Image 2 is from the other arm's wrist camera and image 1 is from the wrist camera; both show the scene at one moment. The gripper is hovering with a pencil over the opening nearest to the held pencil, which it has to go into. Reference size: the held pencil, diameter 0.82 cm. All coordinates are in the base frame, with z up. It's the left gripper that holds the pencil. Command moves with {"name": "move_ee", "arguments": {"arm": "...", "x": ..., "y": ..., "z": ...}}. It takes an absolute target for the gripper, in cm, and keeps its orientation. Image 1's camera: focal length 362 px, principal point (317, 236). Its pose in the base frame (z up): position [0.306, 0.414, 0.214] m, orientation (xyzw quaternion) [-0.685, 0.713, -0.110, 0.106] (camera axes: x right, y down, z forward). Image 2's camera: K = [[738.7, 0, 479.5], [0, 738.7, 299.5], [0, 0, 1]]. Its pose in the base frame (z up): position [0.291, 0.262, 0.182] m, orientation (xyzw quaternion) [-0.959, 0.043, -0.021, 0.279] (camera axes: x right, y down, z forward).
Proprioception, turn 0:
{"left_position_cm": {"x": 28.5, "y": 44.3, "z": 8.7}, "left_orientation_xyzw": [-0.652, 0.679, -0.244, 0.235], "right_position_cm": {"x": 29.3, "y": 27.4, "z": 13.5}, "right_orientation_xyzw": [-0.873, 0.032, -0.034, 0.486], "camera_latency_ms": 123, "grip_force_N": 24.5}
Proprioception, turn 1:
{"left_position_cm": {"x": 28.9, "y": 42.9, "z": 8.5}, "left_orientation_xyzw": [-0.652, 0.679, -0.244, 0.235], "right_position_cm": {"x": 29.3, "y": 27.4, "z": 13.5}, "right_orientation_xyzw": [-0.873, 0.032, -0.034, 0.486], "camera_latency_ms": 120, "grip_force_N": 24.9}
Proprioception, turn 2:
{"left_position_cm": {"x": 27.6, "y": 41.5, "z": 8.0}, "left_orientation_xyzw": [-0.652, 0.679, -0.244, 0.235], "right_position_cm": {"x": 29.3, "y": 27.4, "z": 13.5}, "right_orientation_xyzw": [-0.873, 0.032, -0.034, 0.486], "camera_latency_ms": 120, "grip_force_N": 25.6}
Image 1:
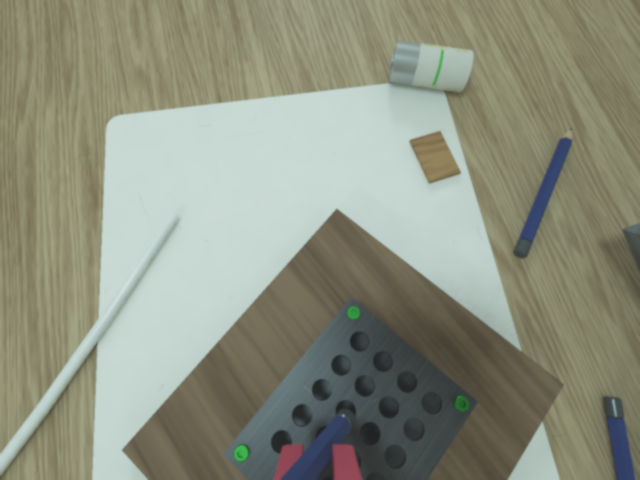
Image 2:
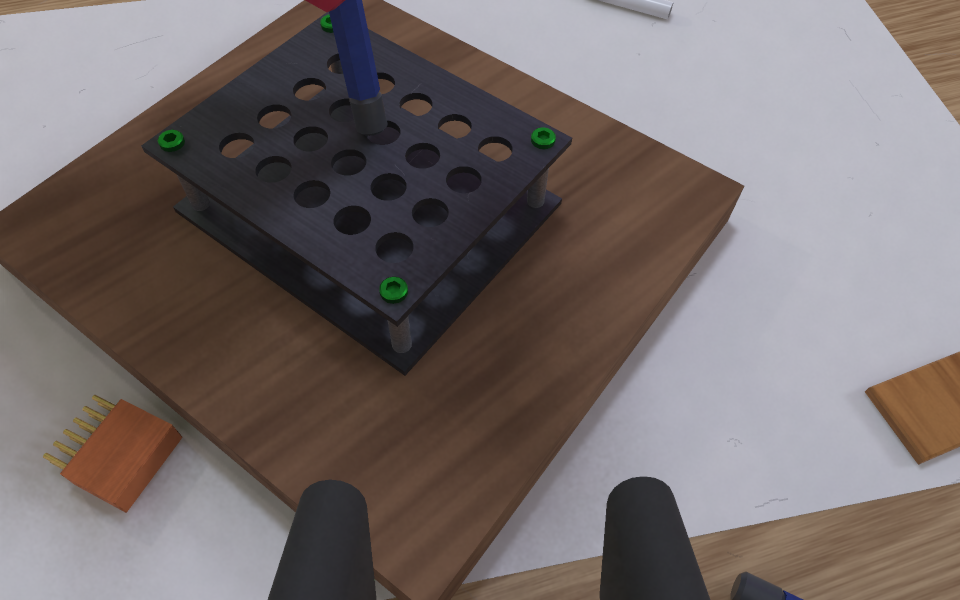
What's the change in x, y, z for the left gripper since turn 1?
{"x": -1.3, "y": -1.4, "z": -0.5}
